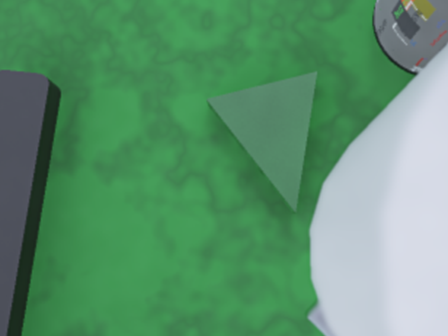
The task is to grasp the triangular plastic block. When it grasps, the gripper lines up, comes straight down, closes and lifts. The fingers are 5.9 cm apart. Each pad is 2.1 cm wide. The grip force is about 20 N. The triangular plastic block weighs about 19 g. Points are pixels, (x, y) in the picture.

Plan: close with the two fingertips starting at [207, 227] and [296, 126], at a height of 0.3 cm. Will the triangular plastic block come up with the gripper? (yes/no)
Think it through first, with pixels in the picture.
Way in: a finger hits the triangular plastic block at [286, 98].
Answer: no
